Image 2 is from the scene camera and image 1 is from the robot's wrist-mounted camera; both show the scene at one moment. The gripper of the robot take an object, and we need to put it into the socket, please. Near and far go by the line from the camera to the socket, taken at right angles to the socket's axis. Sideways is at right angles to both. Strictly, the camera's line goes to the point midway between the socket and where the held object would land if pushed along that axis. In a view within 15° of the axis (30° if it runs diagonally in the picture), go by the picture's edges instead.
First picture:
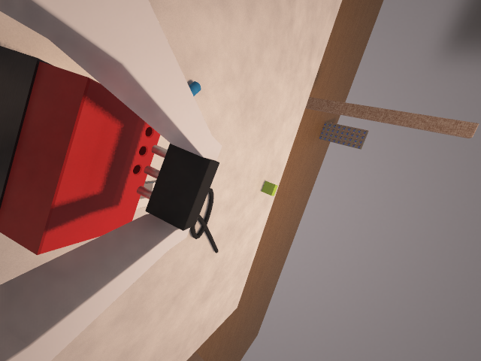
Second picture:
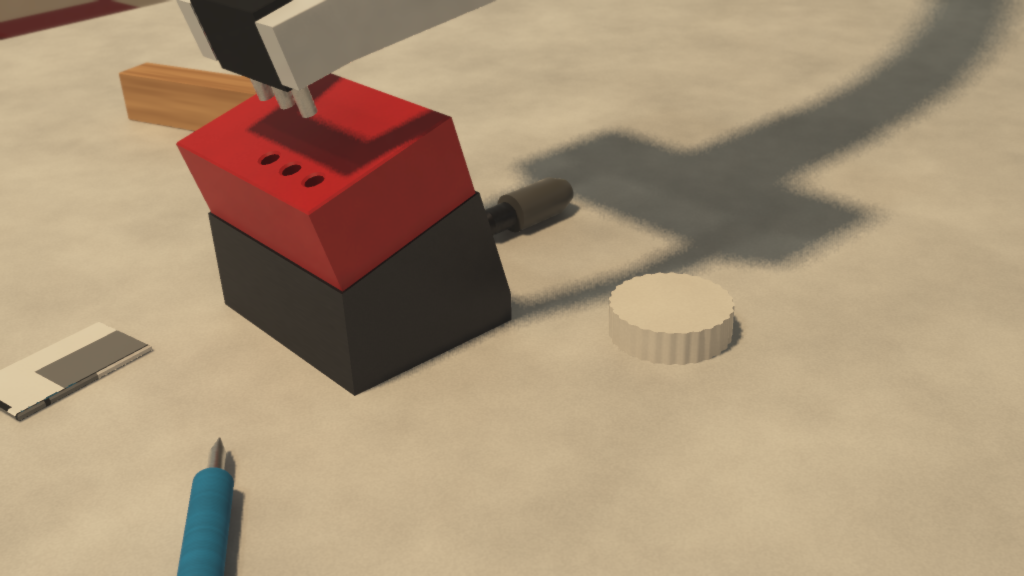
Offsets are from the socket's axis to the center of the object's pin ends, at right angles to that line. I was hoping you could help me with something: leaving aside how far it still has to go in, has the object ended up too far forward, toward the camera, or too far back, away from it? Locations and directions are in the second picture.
back

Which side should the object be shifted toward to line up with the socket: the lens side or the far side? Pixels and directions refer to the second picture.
the lens side

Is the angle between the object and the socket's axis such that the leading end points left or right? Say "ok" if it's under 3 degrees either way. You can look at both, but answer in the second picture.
ok

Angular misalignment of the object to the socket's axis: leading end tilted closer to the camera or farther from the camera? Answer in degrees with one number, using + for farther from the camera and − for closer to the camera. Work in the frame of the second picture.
-2

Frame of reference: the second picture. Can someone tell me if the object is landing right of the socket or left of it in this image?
It's landing right of it.

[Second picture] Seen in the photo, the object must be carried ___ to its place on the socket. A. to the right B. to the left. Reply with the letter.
B
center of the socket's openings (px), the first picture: (143,151)
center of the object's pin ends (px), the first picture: (147,169)
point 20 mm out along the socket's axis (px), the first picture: (171,162)
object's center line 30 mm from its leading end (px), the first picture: (193,191)
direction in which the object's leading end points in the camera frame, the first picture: [-0.90, -0.38, 0.21]
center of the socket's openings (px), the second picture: (290,168)
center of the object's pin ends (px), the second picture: (287,104)
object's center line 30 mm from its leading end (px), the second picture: (245,9)
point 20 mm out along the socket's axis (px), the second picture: (264,109)
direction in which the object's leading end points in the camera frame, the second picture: [0.25, 0.76, 0.60]
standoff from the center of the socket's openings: 13.7 mm
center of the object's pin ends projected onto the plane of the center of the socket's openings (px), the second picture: (304,144)
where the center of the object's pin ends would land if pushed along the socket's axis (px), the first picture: (127,161)
